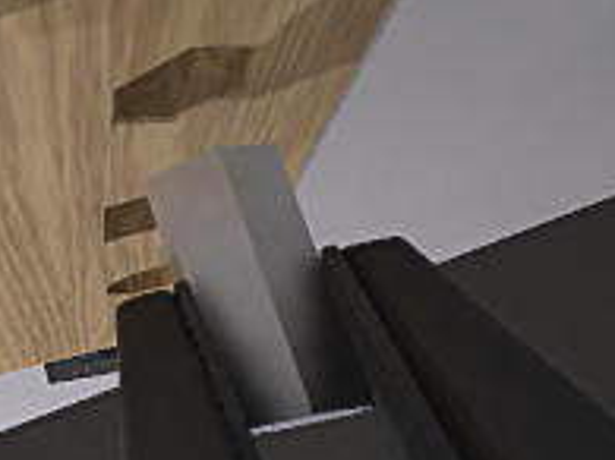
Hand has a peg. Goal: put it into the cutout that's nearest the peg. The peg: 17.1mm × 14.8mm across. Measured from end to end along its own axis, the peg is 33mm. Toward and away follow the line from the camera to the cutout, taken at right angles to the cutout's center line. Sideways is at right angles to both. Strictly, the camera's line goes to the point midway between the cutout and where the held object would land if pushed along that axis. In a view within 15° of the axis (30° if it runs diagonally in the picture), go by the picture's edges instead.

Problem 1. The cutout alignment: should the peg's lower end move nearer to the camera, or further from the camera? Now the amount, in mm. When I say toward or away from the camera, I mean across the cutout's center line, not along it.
4 mm nearer
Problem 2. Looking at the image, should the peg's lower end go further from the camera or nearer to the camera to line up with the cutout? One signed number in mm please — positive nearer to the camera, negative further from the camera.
4
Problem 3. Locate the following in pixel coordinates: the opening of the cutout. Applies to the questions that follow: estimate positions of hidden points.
[183, 87]
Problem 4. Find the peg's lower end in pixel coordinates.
[208, 171]
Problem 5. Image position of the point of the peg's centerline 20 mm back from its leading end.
[260, 320]
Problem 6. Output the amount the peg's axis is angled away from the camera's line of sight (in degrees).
72
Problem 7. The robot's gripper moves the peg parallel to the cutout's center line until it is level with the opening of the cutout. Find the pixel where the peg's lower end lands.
[181, 102]
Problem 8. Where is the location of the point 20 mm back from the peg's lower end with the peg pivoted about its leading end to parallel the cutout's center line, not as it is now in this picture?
[265, 318]
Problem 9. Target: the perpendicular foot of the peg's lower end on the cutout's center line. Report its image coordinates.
[211, 158]
